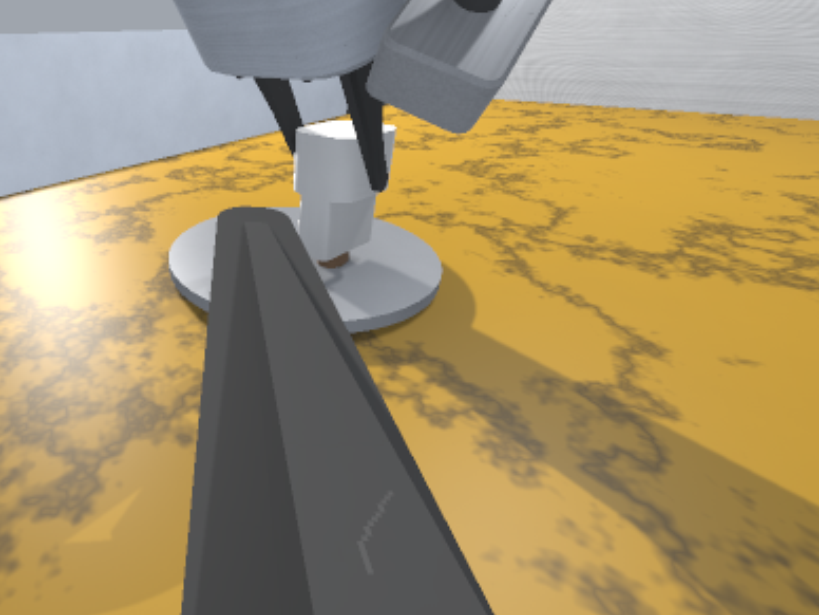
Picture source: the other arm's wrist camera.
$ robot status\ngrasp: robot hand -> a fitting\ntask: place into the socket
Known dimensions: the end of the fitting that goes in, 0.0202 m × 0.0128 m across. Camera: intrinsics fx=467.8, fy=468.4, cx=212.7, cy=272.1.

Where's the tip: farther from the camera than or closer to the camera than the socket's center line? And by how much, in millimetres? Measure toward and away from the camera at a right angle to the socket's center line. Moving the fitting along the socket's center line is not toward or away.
Hard to tell from this view: somewhere between 6.0 mm closer and 6.0 mm farther. I'd look again from closer, or from another side.
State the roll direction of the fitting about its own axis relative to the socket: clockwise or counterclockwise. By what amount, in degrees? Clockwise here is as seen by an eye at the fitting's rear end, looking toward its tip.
5 deg clockwise
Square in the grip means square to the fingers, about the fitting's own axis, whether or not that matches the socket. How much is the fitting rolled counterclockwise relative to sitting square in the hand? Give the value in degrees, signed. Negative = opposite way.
-5
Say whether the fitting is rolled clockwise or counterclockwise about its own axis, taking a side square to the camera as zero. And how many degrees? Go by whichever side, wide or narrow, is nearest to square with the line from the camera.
35 deg clockwise
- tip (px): (332, 261)
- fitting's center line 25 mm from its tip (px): (336, 220)
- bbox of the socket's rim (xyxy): [319, 253, 350, 267]
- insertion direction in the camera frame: [0.03, 0.89, 0.46]
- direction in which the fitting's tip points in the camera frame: [0.03, 0.89, 0.46]
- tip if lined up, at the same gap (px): (335, 260)
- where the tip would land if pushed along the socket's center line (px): (332, 261)
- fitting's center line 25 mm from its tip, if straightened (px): (336, 220)
